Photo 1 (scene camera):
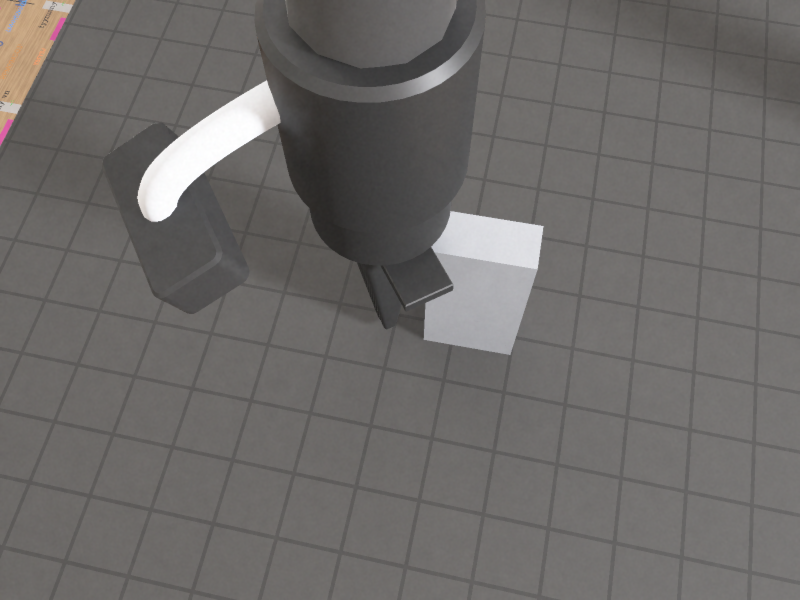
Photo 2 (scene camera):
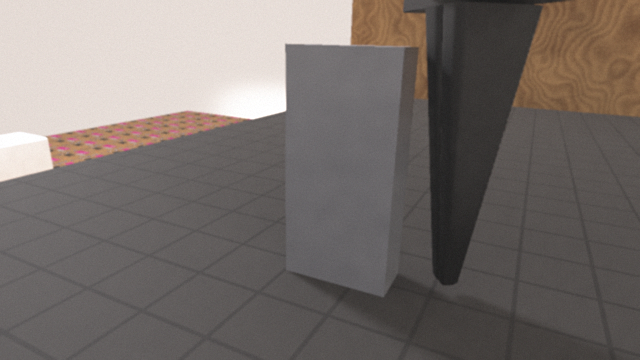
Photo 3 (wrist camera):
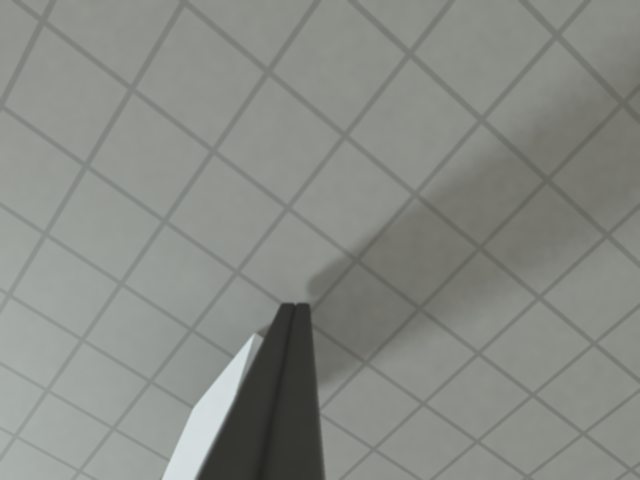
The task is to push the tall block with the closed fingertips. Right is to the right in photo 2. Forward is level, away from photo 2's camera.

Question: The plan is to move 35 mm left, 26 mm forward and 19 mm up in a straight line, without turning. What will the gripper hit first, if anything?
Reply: The tall block
